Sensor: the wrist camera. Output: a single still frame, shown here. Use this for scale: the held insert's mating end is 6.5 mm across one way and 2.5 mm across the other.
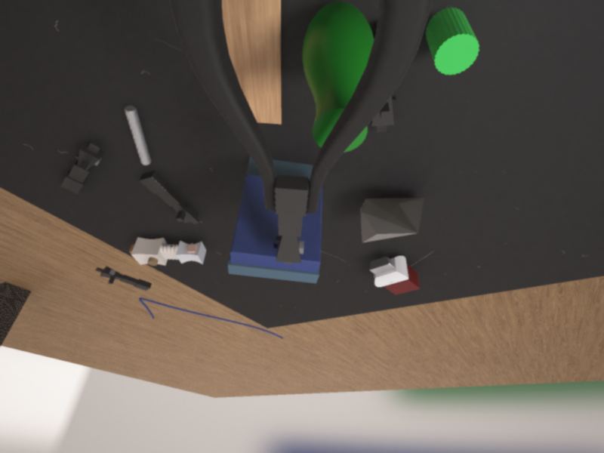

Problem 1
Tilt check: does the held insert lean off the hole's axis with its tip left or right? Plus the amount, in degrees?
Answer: 5° right

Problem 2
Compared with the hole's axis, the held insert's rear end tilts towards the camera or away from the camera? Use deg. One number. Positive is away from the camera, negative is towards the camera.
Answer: -1

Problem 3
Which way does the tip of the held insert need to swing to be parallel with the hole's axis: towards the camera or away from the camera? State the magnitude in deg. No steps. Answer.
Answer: 1° towards

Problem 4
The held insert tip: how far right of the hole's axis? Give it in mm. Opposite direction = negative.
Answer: 7

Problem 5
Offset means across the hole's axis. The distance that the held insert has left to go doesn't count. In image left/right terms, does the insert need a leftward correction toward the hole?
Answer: Yes

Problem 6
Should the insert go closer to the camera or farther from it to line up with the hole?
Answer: Farther

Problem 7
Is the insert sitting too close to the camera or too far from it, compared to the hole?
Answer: Too close
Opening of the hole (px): [279, 245]
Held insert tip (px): [288, 261]
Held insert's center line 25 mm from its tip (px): [289, 238]
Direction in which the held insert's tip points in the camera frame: [-0.05, 0.56, 0.82]
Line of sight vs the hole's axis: 32°
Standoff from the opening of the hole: 0 mm
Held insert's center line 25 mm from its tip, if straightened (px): [294, 238]
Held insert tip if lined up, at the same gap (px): [279, 245]
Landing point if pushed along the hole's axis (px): [288, 262]
